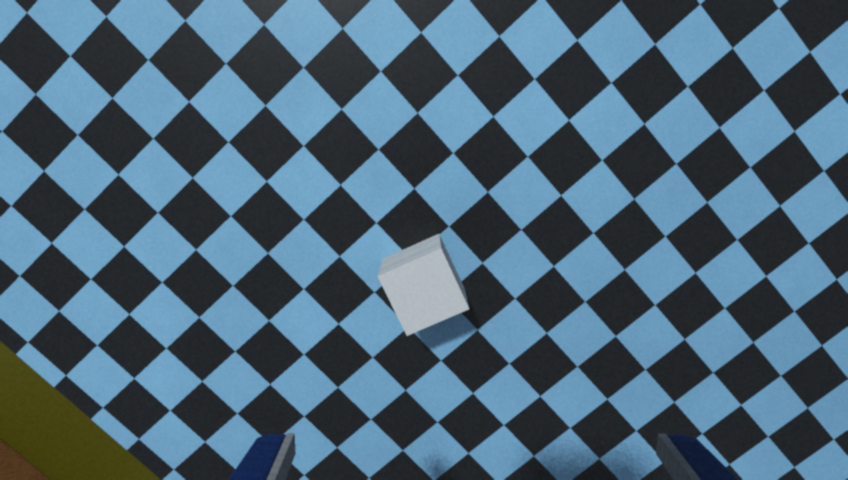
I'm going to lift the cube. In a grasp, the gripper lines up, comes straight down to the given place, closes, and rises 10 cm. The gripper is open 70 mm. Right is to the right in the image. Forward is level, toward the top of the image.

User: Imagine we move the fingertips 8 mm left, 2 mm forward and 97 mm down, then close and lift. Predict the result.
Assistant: It's held firmly, and lifts cleanly.

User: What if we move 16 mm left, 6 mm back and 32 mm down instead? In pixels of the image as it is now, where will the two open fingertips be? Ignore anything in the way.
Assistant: (263, 390) and (537, 390)

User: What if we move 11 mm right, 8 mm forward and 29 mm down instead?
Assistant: (367, 344) and (655, 344)

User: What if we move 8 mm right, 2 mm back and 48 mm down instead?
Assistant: (365, 348) and (612, 349)

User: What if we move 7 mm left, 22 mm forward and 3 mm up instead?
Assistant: (244, 344) and (636, 344)

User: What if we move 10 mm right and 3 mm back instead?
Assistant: (345, 455) and (703, 455)

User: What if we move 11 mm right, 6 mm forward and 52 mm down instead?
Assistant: (374, 316) and (617, 316)
